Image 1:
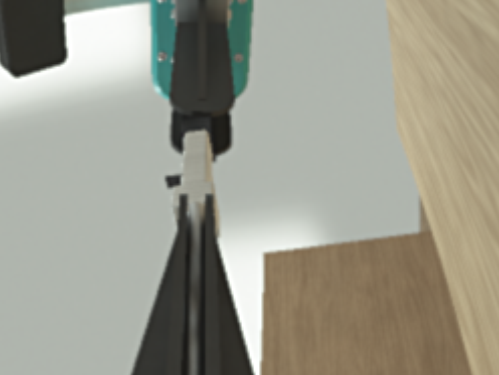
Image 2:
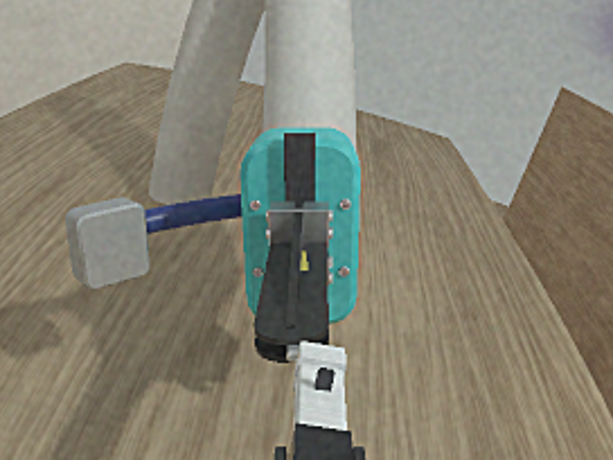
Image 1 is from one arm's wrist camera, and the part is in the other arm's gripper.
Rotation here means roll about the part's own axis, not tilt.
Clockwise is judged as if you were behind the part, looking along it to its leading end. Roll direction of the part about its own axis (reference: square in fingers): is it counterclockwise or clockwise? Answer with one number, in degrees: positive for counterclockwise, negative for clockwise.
-11
